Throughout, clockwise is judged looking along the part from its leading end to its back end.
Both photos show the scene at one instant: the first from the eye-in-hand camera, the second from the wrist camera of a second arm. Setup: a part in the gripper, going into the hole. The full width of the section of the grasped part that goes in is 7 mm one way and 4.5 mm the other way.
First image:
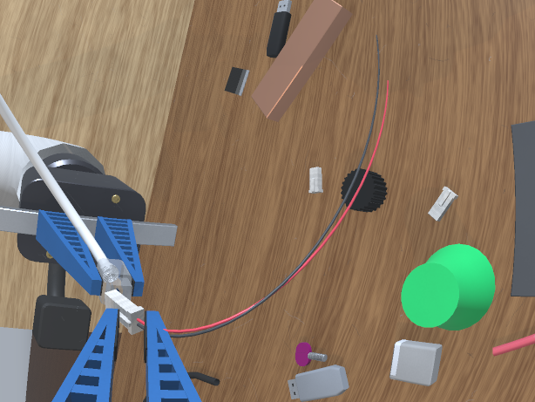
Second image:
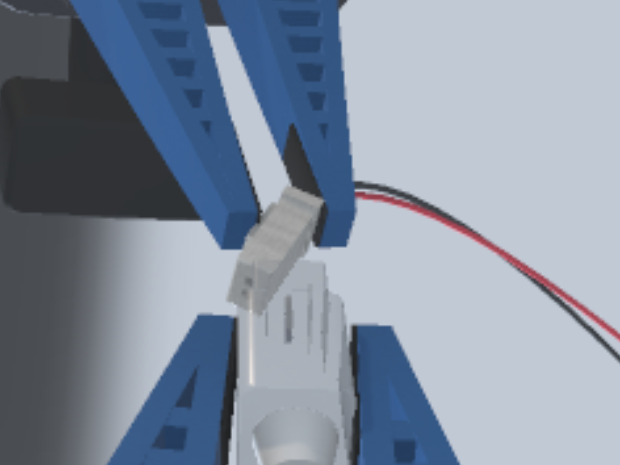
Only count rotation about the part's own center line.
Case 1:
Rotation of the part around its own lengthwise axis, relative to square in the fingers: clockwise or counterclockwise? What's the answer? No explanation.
Clockwise
